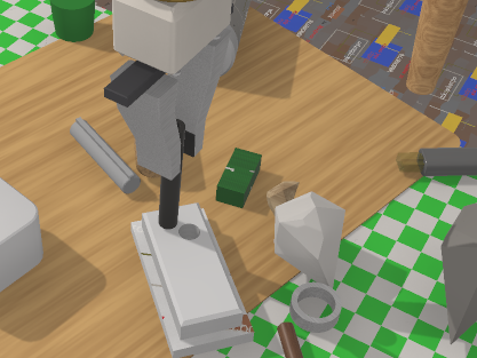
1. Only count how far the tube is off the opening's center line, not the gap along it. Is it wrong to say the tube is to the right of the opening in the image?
Yes
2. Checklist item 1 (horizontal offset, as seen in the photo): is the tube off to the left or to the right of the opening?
Left
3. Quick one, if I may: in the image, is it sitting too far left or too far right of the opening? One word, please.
left
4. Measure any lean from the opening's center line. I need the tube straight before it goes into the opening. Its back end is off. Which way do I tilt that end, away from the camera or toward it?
Away from the camera.
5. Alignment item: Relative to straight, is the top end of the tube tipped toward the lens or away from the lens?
The top end is tipped 3° toward the lens.
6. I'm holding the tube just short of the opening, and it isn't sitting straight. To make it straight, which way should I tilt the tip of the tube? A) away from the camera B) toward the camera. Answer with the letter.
B
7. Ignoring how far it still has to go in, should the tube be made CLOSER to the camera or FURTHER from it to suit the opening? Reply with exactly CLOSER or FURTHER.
CLOSER
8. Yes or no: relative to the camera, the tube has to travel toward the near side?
Yes
